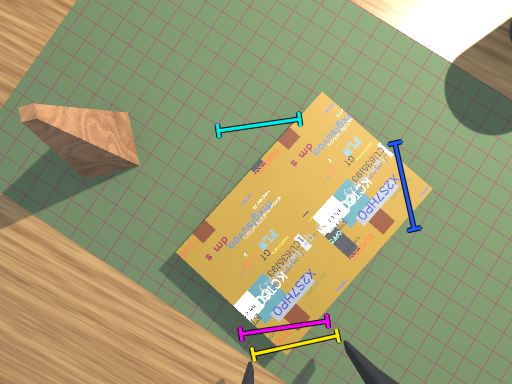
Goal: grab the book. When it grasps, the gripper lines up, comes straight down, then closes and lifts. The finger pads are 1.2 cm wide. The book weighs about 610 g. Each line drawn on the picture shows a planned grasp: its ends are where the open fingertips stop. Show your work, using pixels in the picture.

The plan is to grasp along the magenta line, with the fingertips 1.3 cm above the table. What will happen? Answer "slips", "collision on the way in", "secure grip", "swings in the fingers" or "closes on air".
Open fingertips: (240, 333) and (327, 321)
Way in: clear.
The fingers overlap it by 1.1 cm from their tips.
They meet a corner or a slope.
That's too steep for friction to hold.
Answer: slips
